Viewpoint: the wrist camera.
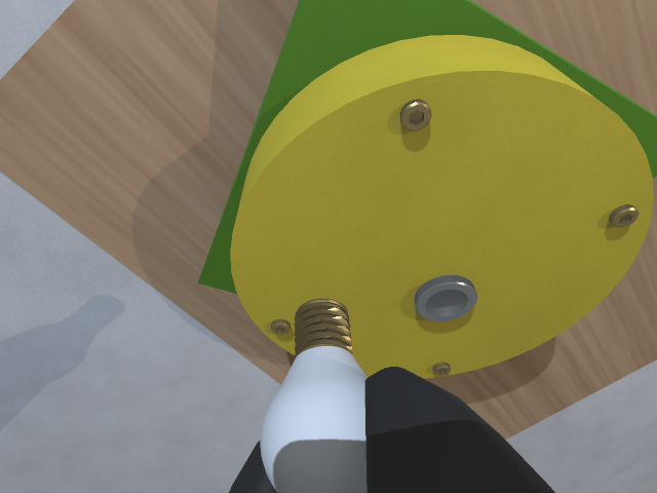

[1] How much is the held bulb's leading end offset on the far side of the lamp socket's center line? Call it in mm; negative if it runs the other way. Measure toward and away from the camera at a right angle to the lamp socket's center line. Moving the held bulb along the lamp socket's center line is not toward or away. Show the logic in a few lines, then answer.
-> Leading end at (321, 314), lamp socket at (446, 303)
Gap along the axis ≈ 27.1 mm
Pushed straight in, it lands at (320, 234)
Its miss has a component of 89.9 px closer to the camera
Scale that way ≈ 2.35 px/mm
Offset = 89.9 / 2.35 = 38.3 mm
Answer: -38.3

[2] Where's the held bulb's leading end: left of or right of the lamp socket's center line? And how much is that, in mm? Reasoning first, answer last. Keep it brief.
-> Leading end at (321, 314), lamp socket at (446, 303)
Gap along the axis ≈ 27.1 mm
Pushed straight in, it lands at (320, 234)
Its miss has a component of 110.0 px left
Scale that way ≈ 3.42 px/mm
Offset = 110.0 / 3.42 = 32.2 mm
Answer: left, 32.2 mm

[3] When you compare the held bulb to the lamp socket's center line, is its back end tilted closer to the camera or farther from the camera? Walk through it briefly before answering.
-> Leading end at (321, 314)
30 mm back along its center line: (329, 461)
If it were straight, that would be at (323, 460)
The difference has a component of 2.3 px farther from the camera
At about 2.68 px/mm, that's 2.3 / 2.68 = 0.9 mm
Its back end leans asin(0.9 / 30) = 2° that way, so its leading end points closer to the camera
Answer: farther

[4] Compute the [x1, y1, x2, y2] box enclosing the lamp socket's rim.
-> [425, 289, 468, 316]

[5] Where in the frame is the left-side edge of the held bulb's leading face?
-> (296, 319)

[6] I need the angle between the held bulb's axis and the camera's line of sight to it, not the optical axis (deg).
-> 53°

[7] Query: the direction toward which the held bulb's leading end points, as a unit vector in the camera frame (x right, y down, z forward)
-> [-0.06, -0.68, 0.73]

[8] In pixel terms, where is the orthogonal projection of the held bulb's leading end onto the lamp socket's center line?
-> (471, 381)
